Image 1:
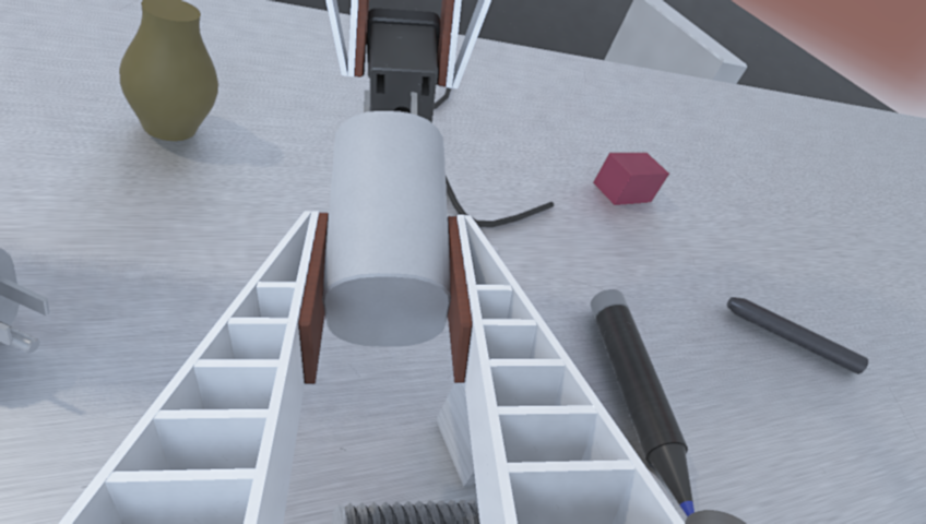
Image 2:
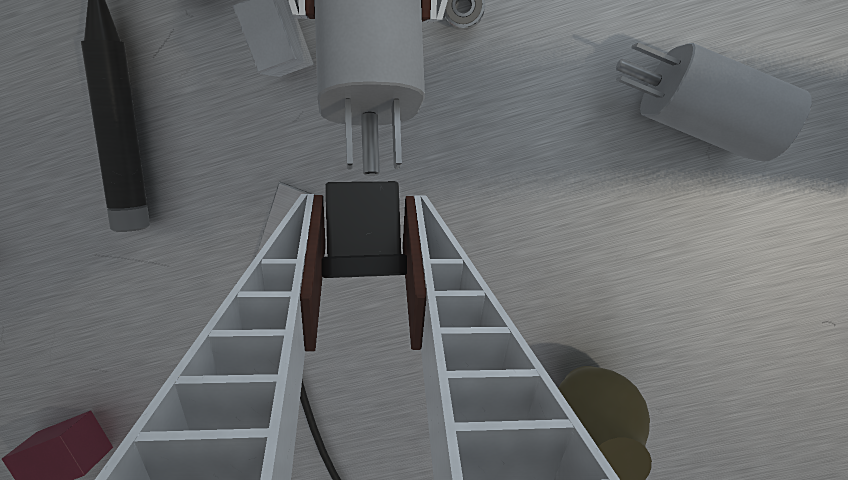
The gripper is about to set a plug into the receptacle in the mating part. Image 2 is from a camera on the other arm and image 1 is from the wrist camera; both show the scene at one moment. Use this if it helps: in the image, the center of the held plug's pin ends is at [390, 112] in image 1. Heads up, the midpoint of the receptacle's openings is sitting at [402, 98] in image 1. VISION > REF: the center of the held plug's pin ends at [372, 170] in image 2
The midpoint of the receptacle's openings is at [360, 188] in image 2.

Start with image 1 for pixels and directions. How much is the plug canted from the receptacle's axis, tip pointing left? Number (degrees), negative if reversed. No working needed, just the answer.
0

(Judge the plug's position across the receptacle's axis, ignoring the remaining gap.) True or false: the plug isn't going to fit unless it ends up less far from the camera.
True

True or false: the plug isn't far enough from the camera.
False
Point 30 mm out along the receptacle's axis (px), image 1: [402, 180]
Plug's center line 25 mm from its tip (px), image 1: [389, 181]
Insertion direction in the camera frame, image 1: [-0.05, -0.86, 0.51]
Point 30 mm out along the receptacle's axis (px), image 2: [357, 79]
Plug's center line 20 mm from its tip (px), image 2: [370, 99]
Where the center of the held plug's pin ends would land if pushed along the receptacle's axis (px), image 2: [373, 188]
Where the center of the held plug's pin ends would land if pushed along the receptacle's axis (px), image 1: [390, 100]

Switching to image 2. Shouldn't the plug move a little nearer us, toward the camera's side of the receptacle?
Yes

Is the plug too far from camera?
Yes
